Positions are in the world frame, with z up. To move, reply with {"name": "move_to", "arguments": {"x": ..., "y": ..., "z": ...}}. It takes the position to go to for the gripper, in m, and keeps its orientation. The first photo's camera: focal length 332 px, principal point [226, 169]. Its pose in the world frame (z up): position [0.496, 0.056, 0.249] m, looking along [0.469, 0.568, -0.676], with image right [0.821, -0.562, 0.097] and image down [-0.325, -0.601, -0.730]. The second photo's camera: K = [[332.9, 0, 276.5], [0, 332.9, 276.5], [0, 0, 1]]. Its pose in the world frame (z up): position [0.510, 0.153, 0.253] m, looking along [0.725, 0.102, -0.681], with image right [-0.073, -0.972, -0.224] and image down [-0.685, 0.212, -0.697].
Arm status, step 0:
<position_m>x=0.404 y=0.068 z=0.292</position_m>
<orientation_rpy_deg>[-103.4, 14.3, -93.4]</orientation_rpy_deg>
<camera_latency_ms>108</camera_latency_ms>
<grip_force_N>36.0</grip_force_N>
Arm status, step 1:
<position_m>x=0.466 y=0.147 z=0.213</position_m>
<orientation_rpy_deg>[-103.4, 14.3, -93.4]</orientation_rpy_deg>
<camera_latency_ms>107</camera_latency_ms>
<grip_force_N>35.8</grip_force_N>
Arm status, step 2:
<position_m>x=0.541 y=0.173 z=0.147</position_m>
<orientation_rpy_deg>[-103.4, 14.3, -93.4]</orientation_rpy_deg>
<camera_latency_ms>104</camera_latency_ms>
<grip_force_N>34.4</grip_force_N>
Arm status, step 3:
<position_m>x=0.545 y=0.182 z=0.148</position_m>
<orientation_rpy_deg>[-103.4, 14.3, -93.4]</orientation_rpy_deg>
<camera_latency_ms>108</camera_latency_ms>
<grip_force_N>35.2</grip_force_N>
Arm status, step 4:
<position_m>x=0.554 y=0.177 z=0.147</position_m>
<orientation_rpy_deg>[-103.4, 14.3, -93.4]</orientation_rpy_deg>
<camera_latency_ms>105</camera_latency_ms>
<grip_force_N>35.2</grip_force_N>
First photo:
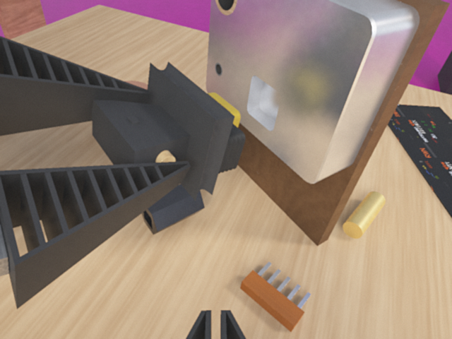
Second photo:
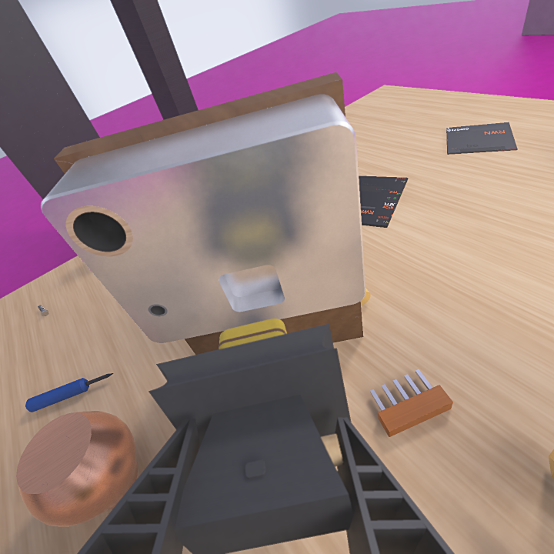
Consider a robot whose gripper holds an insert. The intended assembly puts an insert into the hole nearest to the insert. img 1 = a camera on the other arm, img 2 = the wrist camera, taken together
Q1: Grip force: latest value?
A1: 35.2 N
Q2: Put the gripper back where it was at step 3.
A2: {"name": "move_to", "arguments": {"x": 0.545, "y": 0.182, "z": 0.148}}
